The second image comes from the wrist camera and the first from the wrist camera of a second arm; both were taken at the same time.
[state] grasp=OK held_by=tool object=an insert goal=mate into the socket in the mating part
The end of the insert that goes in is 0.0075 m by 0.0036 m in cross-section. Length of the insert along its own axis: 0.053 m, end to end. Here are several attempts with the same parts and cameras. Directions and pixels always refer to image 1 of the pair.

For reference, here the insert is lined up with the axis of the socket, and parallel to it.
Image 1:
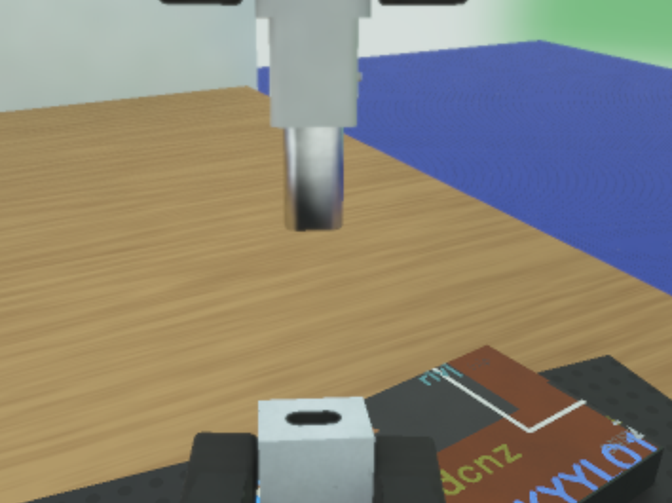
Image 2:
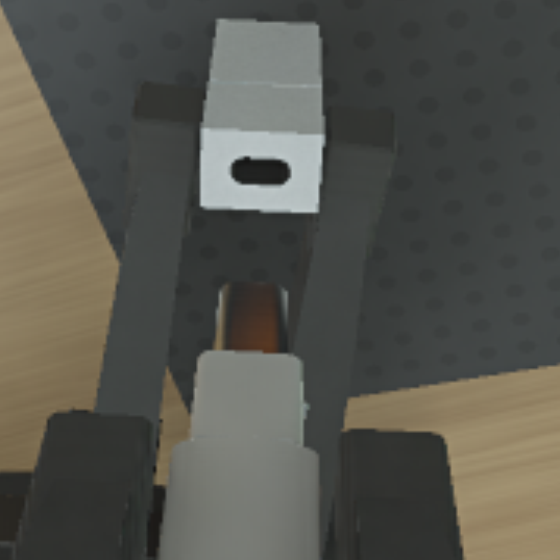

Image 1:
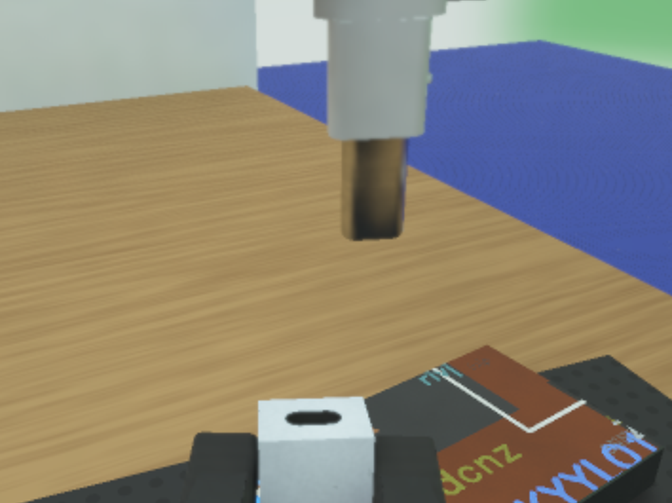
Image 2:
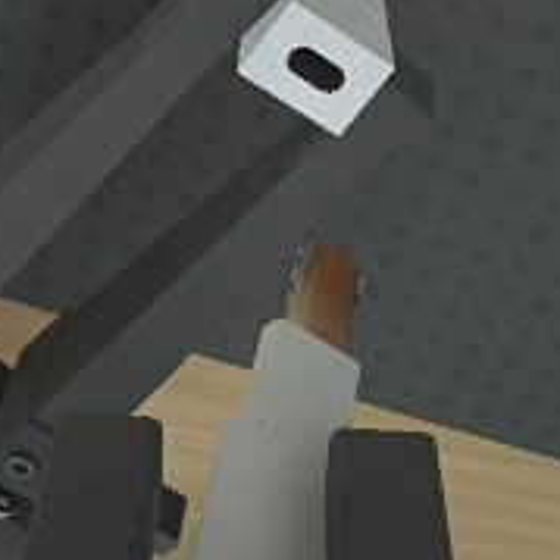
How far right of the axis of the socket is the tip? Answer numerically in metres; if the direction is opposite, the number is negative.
0.0072
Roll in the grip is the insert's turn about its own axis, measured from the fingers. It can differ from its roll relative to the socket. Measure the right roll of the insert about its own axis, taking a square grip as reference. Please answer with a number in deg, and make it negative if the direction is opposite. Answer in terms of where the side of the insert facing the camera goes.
-30
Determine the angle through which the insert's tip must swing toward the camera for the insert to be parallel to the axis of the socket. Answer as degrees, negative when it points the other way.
15
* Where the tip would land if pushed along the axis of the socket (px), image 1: [366, 441]

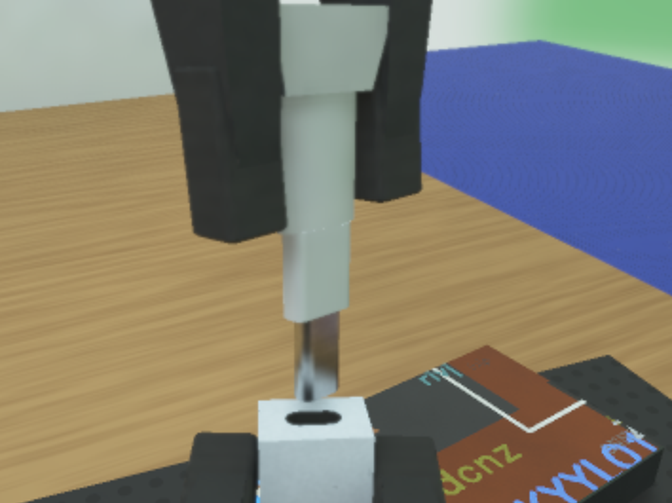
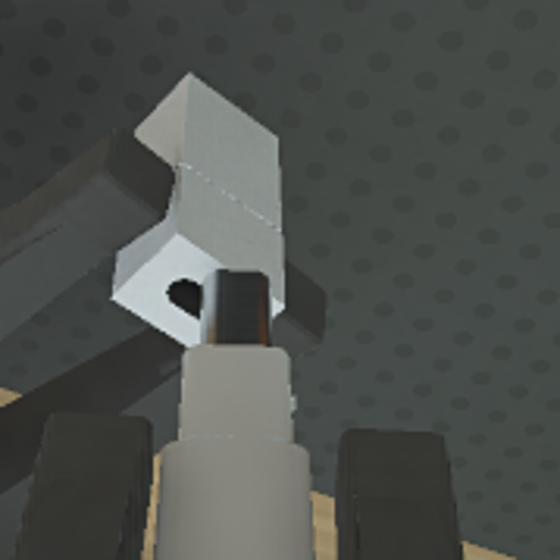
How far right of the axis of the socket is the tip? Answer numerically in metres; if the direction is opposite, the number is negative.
0.0005
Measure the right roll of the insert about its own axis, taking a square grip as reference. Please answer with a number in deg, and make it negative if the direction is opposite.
0
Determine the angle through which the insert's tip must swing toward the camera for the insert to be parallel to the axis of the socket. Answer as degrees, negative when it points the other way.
0
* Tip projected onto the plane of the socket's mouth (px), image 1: [316, 399]

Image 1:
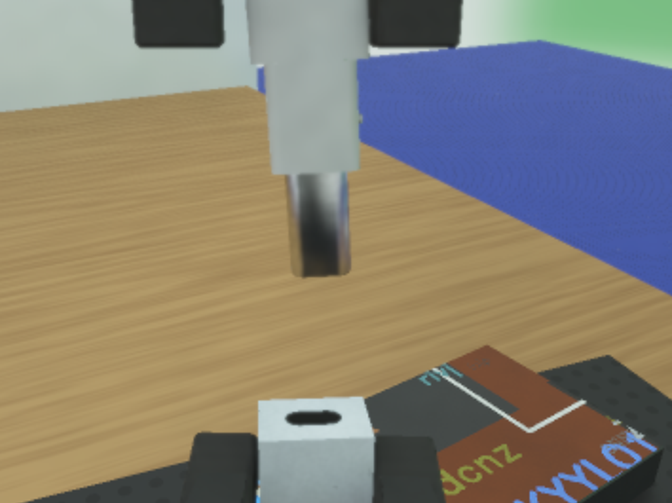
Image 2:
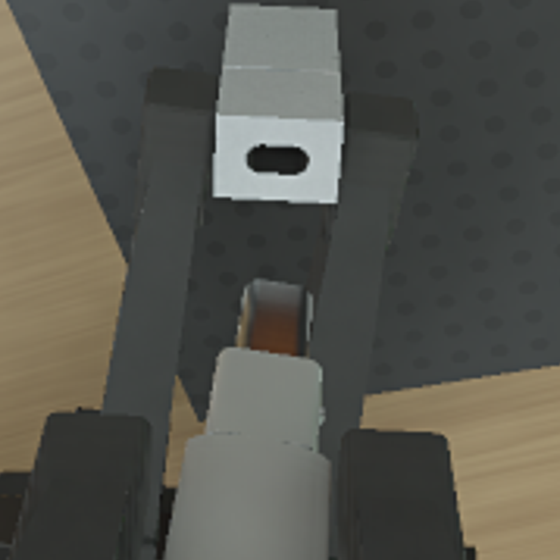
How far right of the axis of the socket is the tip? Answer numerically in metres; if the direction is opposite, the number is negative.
0.0010
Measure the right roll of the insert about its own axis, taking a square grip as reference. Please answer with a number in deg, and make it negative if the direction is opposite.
-5
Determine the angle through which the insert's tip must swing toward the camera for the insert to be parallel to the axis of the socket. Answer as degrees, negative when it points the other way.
0
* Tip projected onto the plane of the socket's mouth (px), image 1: [320, 433]

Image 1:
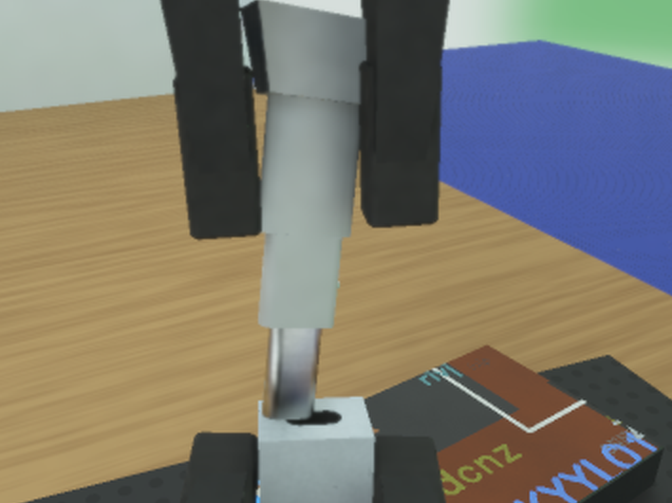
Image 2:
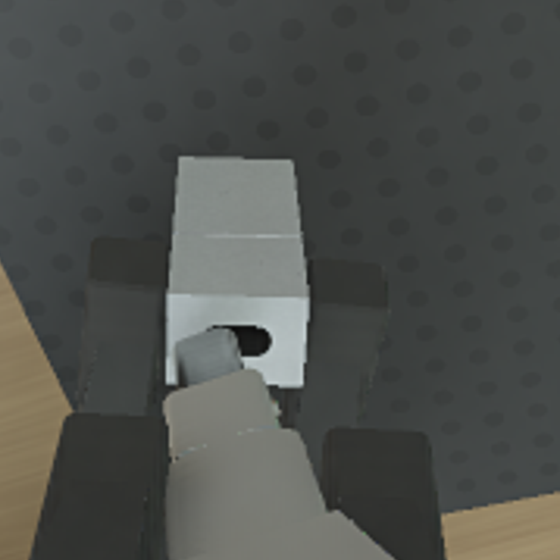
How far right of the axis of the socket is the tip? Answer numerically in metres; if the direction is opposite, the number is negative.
-0.0036
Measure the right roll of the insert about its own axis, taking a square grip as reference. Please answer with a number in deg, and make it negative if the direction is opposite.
19
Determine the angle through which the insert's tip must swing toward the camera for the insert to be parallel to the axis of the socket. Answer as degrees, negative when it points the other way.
-10
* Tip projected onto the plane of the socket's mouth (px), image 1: [287, 420]
